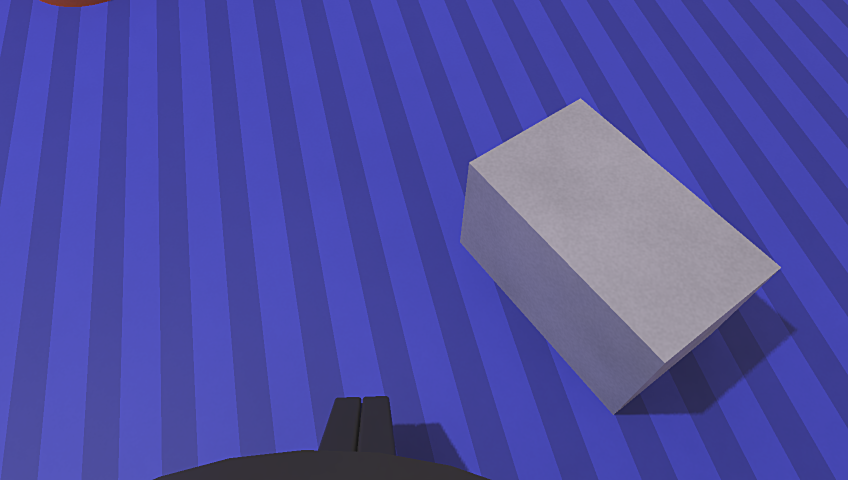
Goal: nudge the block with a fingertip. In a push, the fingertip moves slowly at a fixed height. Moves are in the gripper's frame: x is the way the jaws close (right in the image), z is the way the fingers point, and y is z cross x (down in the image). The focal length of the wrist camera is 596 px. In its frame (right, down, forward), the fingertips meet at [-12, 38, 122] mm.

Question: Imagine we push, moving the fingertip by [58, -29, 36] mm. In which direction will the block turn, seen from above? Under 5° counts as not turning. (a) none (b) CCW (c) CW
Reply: c

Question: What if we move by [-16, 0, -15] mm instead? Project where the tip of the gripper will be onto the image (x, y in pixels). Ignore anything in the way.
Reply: [271, 479]

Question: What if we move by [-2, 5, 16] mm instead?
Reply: [361, 400]
